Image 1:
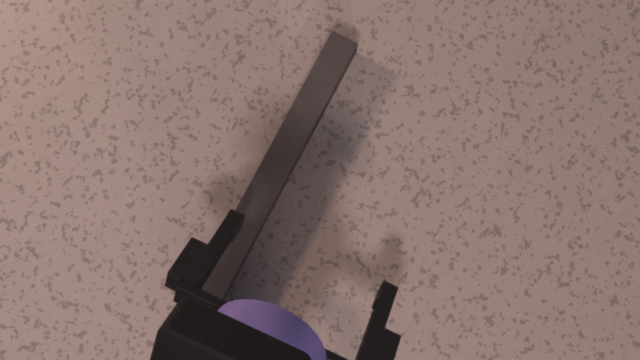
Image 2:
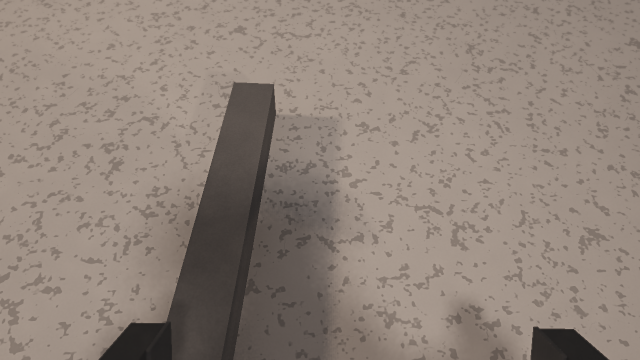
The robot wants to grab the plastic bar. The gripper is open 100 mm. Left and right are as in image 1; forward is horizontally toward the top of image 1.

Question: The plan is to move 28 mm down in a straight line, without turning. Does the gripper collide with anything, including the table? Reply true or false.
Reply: true
